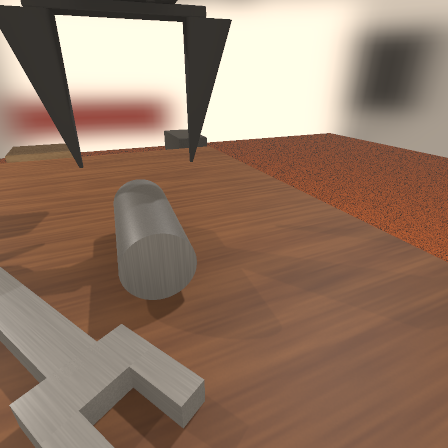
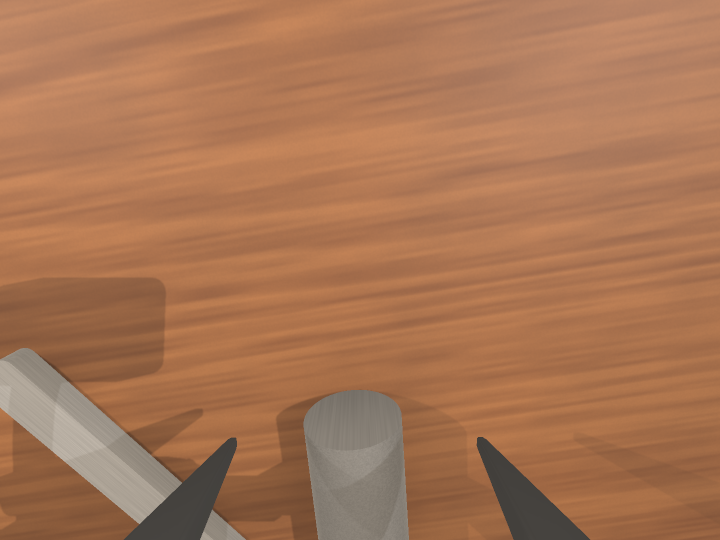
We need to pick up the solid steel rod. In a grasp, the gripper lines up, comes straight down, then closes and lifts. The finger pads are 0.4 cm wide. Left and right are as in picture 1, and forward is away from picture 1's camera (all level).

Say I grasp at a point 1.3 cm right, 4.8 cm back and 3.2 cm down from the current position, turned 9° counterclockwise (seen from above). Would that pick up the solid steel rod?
Yes
